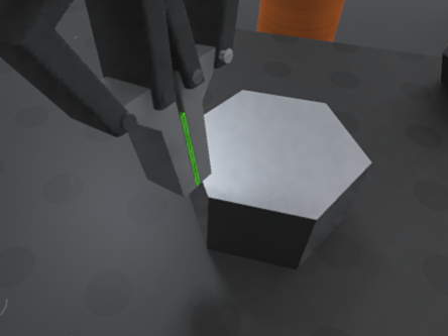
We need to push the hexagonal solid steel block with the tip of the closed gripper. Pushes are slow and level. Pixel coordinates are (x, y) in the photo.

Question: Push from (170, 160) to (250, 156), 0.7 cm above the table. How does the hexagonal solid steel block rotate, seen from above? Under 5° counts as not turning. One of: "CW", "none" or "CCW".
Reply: CW
